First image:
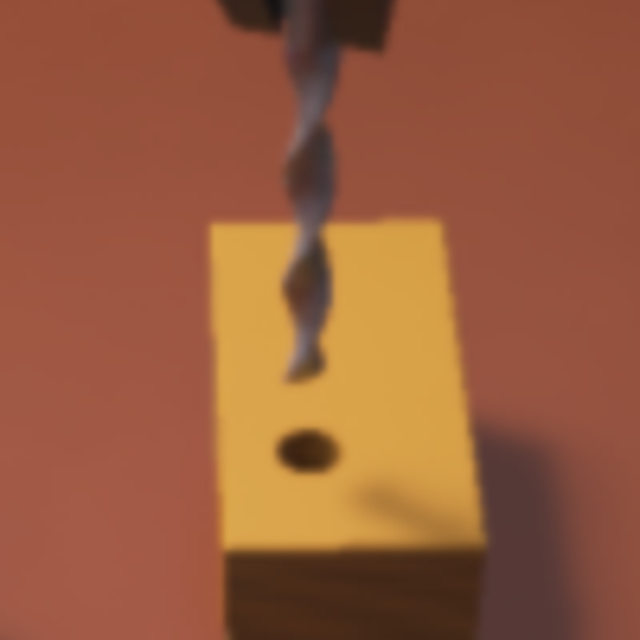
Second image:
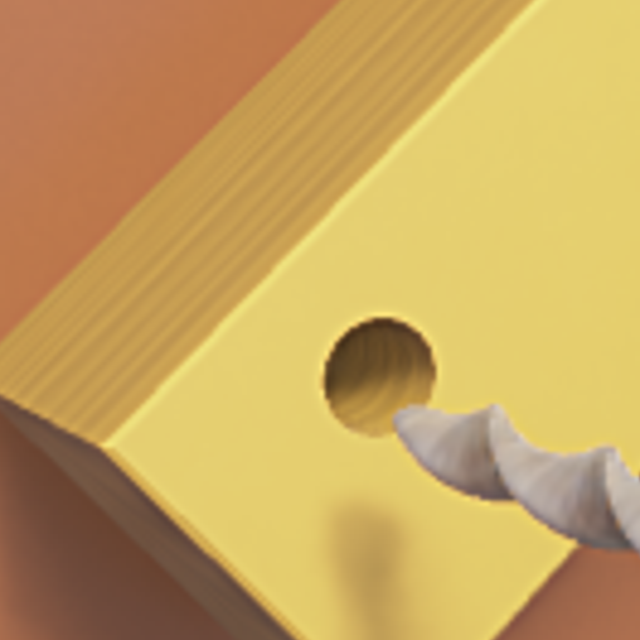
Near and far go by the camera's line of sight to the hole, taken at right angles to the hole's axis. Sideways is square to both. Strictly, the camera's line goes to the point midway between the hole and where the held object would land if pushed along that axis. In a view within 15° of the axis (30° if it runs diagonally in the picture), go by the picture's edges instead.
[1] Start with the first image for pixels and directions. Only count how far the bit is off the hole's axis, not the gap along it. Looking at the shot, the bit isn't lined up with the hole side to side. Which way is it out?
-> Left

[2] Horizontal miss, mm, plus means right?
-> -0.6 mm

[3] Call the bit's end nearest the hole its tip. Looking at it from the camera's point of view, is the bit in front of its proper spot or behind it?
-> front

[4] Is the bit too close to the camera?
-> Yes.

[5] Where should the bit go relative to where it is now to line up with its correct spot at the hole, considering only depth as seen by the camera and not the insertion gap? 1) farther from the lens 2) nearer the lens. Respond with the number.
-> 1
